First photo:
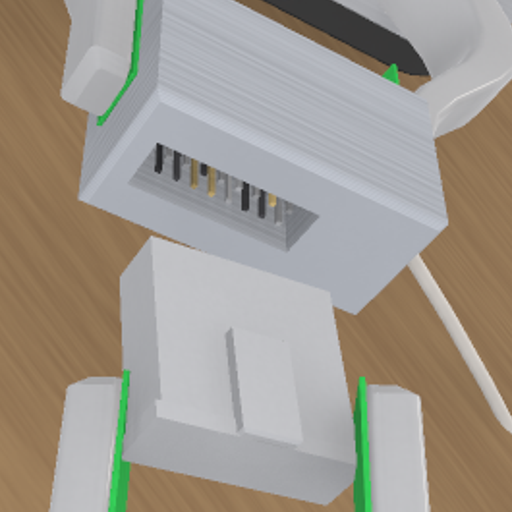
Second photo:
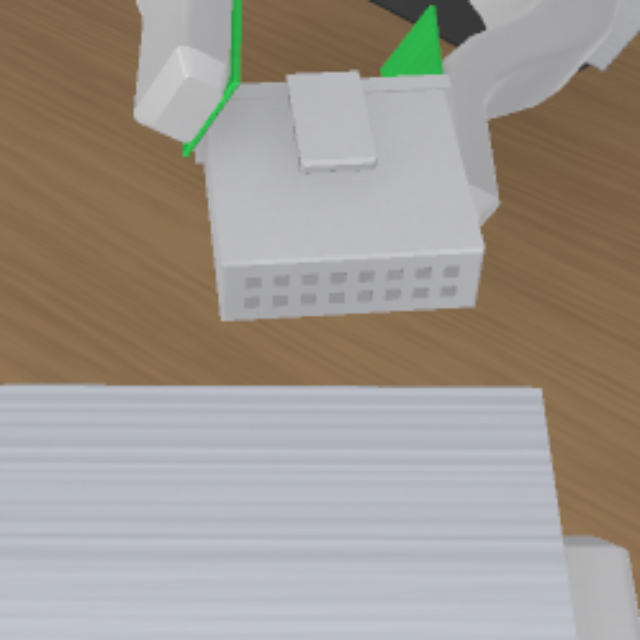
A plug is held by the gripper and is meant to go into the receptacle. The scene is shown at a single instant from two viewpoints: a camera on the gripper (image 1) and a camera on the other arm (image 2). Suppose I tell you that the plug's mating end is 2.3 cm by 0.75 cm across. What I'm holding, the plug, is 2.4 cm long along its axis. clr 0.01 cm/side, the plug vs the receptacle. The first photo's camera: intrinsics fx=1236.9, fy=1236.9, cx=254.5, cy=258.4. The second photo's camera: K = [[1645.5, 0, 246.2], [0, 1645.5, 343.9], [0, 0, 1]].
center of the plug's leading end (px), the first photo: [226, 282]
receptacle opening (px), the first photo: [224, 200]
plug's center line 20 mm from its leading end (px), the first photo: [243, 432]
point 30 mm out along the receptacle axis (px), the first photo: [224, 392]
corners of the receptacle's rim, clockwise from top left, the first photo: [157, 142], [320, 215], [286, 252], [126, 183]
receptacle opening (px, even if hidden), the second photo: [338, 460]
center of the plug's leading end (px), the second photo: [351, 287]
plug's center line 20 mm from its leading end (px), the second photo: [324, 137]
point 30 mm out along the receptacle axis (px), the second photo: [330, 209]
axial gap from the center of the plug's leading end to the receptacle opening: 17 mm
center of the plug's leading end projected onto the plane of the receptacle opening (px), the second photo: [358, 438]
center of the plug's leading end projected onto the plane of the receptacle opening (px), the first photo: [226, 180]
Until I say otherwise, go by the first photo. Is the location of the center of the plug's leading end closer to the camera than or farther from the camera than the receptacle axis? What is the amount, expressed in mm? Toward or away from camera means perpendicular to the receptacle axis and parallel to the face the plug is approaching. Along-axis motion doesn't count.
closer, 3 mm
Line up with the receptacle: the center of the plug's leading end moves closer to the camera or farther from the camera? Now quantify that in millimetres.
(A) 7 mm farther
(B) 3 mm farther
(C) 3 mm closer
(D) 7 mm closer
B
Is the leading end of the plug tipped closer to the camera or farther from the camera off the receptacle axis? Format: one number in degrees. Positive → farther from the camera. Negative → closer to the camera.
-3
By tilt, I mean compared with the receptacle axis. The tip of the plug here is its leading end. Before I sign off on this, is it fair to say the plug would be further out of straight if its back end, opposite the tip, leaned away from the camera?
Yes
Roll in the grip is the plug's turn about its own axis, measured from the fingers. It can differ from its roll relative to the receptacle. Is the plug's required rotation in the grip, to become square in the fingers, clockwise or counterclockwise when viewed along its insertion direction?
Counterclockwise
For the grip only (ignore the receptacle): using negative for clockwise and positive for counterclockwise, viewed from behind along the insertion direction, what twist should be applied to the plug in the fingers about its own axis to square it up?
30°
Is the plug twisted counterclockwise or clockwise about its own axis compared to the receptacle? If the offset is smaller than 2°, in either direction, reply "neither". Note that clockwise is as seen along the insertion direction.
neither
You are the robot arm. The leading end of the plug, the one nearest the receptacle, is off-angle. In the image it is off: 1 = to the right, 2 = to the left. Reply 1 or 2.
2
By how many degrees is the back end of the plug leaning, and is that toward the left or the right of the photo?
5°, toward the right.
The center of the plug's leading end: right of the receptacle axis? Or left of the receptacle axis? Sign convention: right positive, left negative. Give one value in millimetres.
0
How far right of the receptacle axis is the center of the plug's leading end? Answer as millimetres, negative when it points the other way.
0
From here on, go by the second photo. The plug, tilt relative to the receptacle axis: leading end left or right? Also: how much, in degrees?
right, 6°
